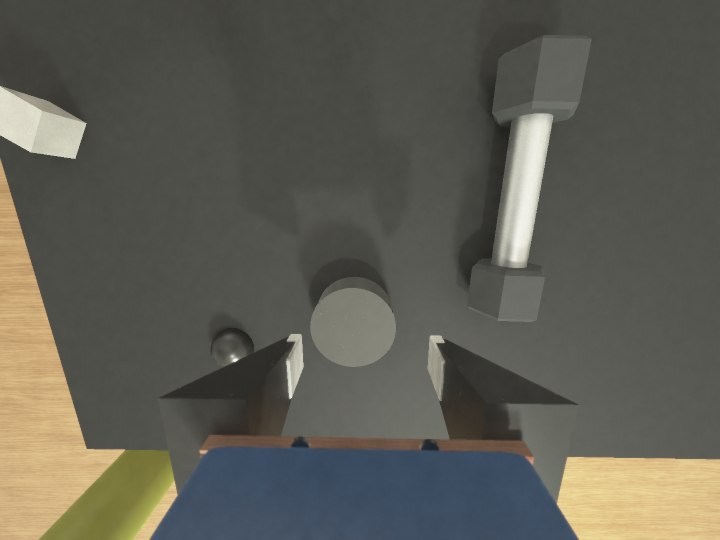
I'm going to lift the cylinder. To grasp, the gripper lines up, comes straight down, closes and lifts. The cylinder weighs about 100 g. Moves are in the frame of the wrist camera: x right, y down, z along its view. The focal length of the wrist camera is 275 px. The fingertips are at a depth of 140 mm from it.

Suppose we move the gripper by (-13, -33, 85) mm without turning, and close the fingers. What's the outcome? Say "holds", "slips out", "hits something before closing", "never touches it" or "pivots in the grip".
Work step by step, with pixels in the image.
Open fingertips: (308, 280) and (386, 281)
Their height above the table: 13 mm
Way in: clear.
The fingers overlap it by 19 mm from their tips.
They meet a corner or a slope.
That's too steep for friction to hold.
Answer: slips out
